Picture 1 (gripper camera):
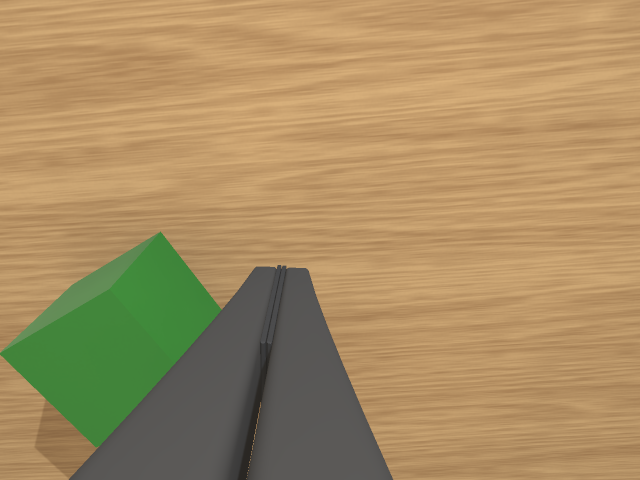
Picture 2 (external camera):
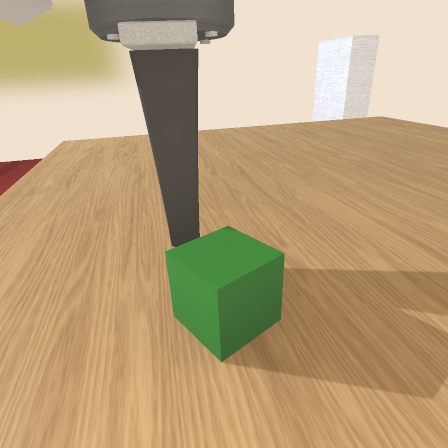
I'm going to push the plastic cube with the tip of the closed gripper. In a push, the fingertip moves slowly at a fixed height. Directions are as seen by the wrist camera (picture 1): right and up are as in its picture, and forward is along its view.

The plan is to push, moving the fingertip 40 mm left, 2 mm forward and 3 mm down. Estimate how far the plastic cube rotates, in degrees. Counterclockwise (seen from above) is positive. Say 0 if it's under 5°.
21
